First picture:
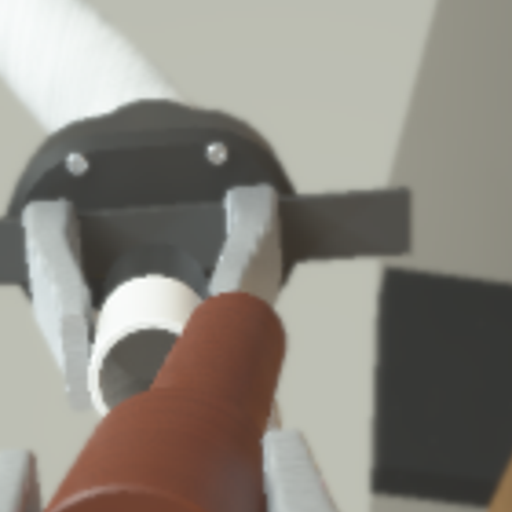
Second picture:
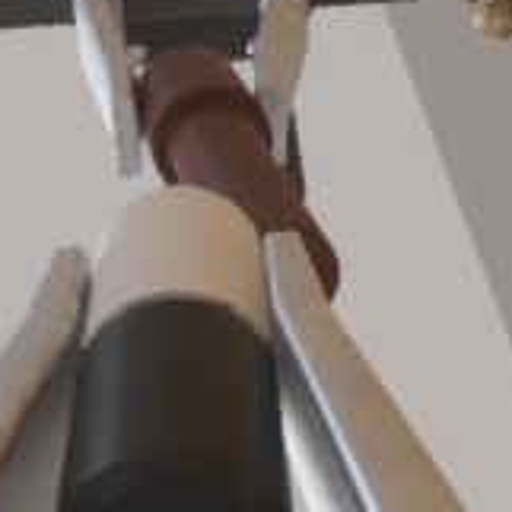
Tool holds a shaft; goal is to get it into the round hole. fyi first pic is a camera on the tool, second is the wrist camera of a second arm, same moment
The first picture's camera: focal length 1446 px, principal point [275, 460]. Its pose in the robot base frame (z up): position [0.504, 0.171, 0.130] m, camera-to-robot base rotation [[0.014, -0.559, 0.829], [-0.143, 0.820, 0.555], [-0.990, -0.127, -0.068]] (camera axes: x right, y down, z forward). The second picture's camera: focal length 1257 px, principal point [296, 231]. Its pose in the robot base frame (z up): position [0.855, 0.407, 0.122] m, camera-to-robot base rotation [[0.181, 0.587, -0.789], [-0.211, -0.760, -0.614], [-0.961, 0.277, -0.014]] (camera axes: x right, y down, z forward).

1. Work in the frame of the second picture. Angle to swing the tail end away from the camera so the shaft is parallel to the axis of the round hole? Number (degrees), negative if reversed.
-2
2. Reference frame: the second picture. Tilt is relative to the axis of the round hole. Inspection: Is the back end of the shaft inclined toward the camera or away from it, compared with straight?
The back end is inclined 2° away from the camera.
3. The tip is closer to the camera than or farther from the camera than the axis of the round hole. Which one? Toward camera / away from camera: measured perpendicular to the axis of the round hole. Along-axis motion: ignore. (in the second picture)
farther
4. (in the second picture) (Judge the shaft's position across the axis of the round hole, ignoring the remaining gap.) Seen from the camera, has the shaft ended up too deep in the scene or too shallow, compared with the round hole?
Too deep
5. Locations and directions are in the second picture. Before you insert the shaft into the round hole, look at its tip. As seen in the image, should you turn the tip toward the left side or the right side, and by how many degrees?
The left side, 8 degrees
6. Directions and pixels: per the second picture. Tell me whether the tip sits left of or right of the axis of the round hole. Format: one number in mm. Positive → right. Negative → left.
14
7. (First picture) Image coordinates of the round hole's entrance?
[153, 381]
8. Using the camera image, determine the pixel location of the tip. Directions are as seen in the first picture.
[235, 342]
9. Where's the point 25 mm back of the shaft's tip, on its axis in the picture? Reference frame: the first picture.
[218, 385]
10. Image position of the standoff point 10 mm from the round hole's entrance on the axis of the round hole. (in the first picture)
[153, 398]
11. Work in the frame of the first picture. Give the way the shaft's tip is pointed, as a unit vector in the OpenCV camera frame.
[0.08, -0.33, 0.94]
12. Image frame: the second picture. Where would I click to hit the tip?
[284, 278]
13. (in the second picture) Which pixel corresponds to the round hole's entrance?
[180, 262]
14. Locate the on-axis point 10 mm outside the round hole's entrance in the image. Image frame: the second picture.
[181, 232]
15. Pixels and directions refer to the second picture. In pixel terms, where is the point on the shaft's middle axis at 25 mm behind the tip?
[252, 219]
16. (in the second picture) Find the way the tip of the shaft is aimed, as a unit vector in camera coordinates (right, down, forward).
[0.22, 0.36, -0.91]
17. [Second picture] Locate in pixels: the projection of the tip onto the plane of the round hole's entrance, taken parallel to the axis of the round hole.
[289, 311]
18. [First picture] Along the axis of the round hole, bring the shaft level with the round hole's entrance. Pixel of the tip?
[232, 325]
